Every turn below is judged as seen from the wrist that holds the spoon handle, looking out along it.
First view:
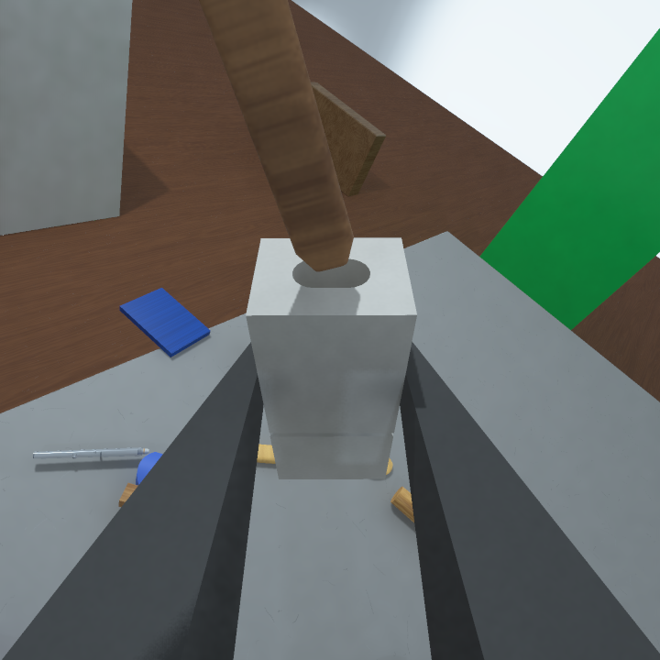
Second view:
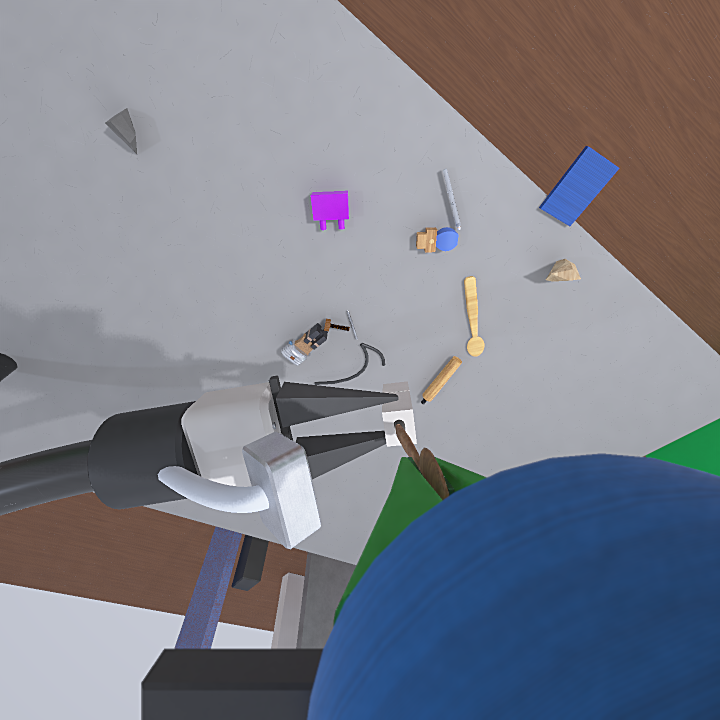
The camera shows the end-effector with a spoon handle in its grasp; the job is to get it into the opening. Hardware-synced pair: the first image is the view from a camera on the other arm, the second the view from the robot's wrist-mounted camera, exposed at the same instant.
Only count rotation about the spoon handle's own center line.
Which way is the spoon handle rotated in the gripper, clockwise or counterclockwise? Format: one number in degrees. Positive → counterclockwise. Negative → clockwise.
8
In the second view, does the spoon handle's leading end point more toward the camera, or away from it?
away
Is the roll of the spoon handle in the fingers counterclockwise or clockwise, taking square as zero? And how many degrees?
8 deg counterclockwise
